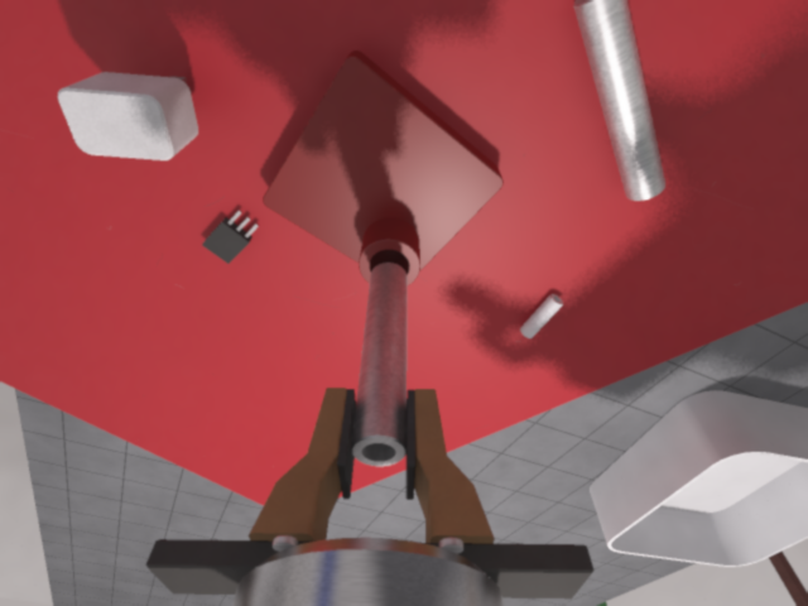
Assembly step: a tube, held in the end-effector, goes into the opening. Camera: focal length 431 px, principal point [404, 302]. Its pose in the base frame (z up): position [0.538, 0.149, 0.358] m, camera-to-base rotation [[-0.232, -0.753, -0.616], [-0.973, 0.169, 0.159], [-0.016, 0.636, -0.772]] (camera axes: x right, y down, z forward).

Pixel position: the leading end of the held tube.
[388, 277]
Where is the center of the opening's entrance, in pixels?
[389, 266]
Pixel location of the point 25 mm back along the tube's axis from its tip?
[386, 314]
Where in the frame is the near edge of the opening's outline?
[390, 249]
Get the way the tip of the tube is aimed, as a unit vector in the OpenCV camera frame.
[0.01, -0.64, 0.77]
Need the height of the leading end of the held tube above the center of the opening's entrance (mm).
7.3
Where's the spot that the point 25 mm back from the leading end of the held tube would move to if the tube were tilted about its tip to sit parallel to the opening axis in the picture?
[386, 314]
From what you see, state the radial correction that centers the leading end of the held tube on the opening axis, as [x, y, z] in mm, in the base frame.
[1.0, -0.3, 0.0]
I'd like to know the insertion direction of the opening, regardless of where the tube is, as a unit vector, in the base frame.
[0.00, 0.00, -1.00]
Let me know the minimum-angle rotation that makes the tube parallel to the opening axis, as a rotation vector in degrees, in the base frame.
[0, 0, 0]
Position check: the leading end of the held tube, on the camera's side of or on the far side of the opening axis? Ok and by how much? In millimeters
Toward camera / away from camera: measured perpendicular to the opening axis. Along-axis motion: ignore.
1.0 mm to the far side
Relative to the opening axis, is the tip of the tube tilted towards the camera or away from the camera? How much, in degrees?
0°
